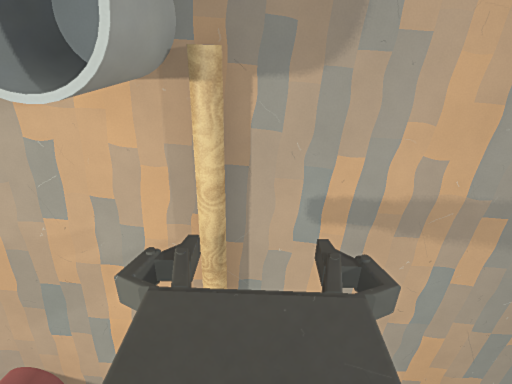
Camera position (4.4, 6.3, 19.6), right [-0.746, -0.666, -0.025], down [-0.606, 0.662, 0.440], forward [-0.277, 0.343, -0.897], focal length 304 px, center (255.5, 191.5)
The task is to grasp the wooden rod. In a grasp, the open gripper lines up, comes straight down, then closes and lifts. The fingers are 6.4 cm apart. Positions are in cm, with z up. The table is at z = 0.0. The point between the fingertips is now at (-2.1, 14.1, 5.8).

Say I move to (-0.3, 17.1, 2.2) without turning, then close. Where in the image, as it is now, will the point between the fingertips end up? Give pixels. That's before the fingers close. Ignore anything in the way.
(208, 226)

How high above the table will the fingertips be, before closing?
2.2 cm

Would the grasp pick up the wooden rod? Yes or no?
No
